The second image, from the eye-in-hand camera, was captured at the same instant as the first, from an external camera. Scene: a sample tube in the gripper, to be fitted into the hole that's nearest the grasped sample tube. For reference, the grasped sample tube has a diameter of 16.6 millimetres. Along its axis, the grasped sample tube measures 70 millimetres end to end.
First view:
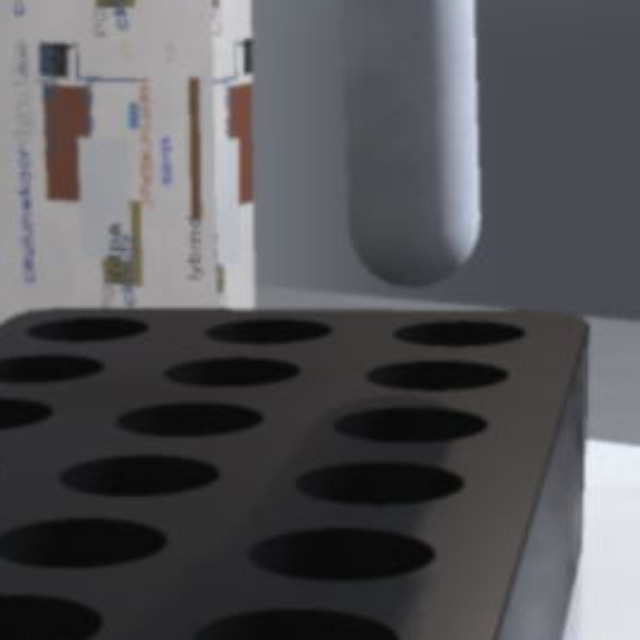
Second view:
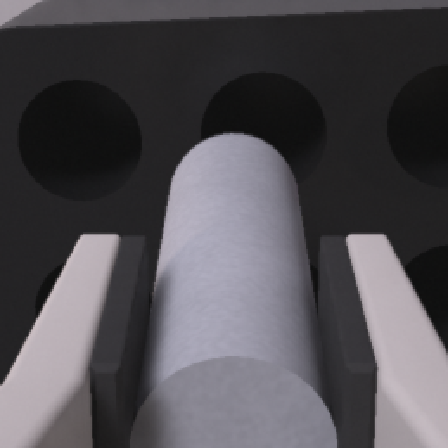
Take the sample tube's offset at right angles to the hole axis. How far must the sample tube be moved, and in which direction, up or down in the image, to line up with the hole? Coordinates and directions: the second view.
3.4 mm up
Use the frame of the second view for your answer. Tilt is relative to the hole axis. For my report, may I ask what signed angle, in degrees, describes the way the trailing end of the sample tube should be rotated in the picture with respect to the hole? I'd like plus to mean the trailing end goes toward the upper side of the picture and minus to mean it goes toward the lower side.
+2°
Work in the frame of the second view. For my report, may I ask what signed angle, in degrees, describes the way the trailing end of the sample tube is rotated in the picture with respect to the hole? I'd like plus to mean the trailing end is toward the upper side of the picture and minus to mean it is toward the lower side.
-2°
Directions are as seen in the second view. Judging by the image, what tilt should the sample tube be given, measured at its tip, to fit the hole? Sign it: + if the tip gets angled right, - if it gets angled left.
3°
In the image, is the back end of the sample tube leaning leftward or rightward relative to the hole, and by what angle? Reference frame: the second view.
Rightward, 3°
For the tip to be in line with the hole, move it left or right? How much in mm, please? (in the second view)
Right, 3.8 mm
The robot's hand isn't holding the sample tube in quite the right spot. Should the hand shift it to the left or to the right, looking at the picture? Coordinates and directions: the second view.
It should shift it to the right.
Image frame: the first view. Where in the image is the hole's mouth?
(436, 375)
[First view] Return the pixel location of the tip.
(415, 284)
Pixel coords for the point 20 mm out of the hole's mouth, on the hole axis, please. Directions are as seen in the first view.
(438, 222)
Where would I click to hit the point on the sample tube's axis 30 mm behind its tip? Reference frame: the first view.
(407, 52)
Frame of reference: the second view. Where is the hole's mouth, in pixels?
(263, 134)
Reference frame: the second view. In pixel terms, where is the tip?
(233, 178)
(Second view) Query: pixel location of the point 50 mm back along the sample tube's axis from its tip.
(233, 339)
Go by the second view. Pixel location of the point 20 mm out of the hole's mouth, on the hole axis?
(259, 171)
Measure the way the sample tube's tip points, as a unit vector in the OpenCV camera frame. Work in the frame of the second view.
[0.00, -0.29, 0.96]
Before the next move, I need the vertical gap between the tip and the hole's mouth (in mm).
11.2 mm
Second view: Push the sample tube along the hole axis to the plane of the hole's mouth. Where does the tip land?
(237, 156)
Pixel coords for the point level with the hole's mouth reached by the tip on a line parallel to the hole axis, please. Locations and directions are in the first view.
(415, 368)
